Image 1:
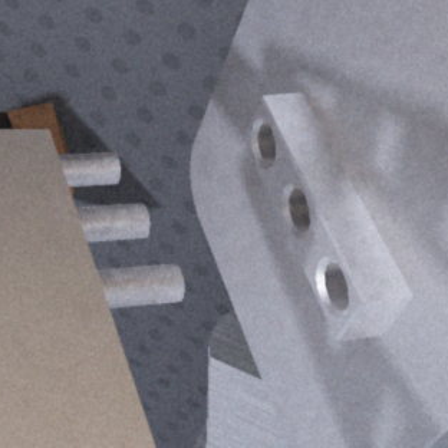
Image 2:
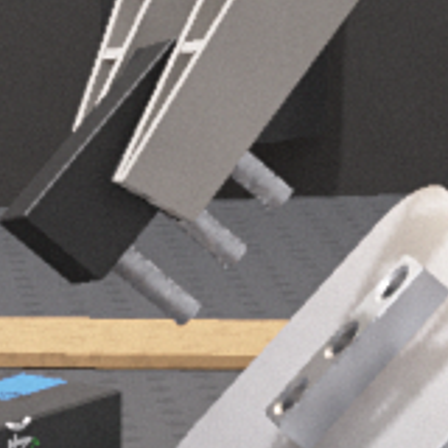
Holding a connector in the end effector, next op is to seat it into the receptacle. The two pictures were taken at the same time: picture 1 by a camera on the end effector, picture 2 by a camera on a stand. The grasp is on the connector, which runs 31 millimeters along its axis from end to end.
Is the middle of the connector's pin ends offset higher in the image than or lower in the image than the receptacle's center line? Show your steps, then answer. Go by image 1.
Leading end at [143, 220], receptacle at [295, 210]
Gap along the axis ≈ 22.5 mm
Pushed straight in, it lands at [292, 204]
Its miss has a component of 6.4 px up in the image
Scale that way ≈ 7.24 px/mm
Offset = 6.4 / 7.24 = 0.9 mm
Answer: Higher
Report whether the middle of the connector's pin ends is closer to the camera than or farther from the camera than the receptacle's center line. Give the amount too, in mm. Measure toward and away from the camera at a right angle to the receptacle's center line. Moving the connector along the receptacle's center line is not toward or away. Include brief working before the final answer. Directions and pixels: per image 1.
Image 1: leading end at [143, 220], receptacle at [295, 210]
Image 2: leading end at [236, 257], receptacle at [342, 338]
Let g be the gap along the axis, d the offset away from image 1's camera, and s the offset downward in image 1
s ≈ -0.9 mm
In image 1 it looks 20.2 mm out along the axis: 0.89 g + 0.46 d = 20.2
In image 2 it looks 21.1 mm out along the axis: 0.94 g - 0.29 d - 0.18 s = 21.1
Solving: g = 22.4 mm, d = 0.5 mm
Answer: 0.5 mm farther
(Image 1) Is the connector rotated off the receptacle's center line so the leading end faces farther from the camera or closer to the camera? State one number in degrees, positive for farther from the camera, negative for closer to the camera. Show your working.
If it were straight, the connector would be seen about 71° from end-on
It's seen about 68° from end-on
Its rear end leans 71 - 68 = 3° closer to the camera, so its leading end points farther from the camera
Answer: +3
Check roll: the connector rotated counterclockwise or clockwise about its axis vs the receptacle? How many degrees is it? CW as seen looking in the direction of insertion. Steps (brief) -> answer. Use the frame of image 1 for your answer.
Across its leading end, its midline runs from [140, 232] to [145, 208]
Matched to the receptacle, that would run from [139, 229] to [147, 211]
So it's rolled about 16° counterclockwise
Answer: 16° counterclockwise
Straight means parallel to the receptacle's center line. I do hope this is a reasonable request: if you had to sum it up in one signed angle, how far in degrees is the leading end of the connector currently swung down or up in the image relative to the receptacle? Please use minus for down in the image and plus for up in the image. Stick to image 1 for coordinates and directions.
-2°
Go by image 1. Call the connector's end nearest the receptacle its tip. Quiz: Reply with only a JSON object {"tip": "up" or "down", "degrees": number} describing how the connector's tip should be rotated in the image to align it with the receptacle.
{"tip": "up", "degrees": 2}
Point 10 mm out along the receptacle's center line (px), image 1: [229, 217]
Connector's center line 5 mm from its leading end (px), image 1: [108, 223]
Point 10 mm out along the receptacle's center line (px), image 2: [297, 300]
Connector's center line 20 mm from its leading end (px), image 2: [141, 175]
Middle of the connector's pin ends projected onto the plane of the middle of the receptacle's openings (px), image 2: [337, 343]
